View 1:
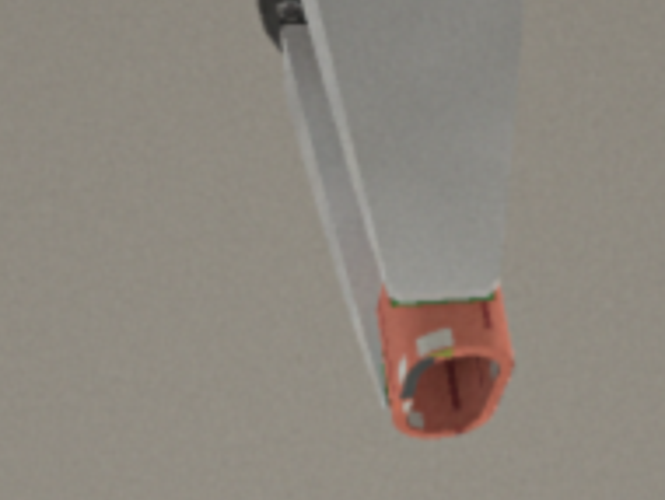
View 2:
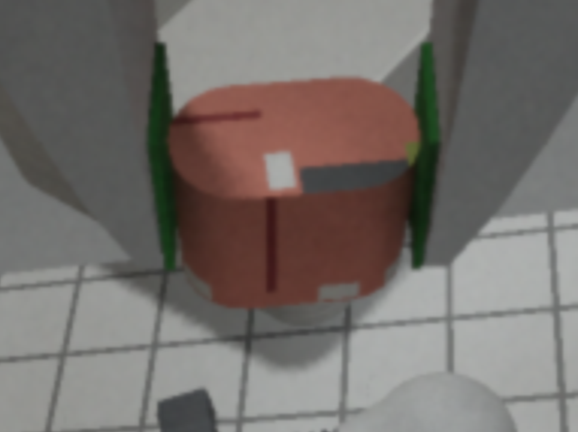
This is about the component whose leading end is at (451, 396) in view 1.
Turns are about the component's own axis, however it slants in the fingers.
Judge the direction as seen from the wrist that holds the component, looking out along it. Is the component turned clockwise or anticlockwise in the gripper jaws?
anticlockwise
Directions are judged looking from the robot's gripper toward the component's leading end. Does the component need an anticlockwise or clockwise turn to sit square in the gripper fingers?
clockwise
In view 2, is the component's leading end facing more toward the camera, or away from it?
away
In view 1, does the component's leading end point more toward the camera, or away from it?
toward
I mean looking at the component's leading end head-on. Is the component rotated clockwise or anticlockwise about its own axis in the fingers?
clockwise
